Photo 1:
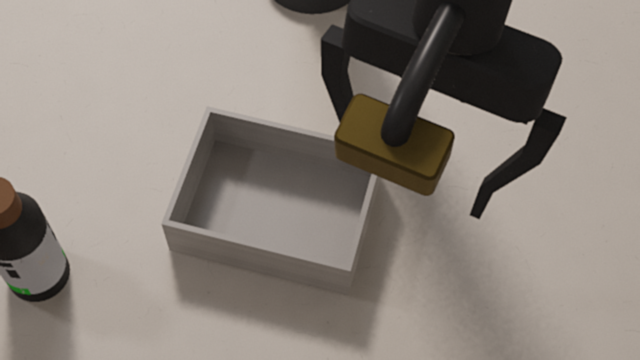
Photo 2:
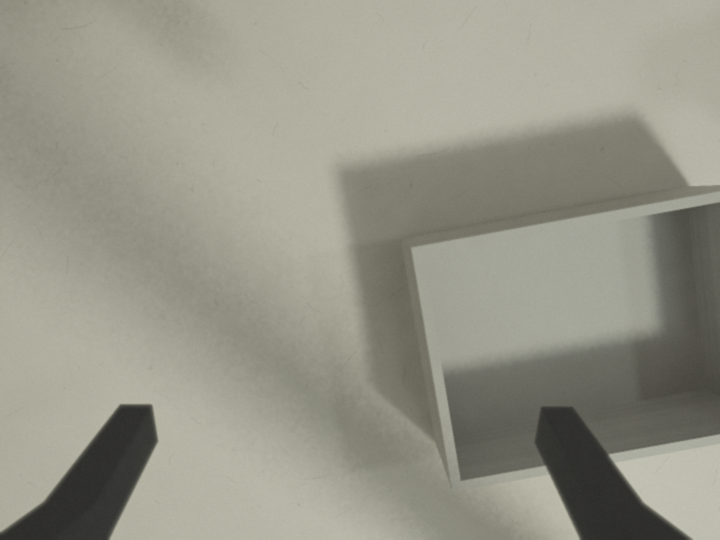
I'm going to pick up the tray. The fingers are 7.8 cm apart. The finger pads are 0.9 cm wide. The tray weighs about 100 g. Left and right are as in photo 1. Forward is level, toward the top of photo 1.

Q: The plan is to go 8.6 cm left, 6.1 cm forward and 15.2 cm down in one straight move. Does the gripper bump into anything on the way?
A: Yes
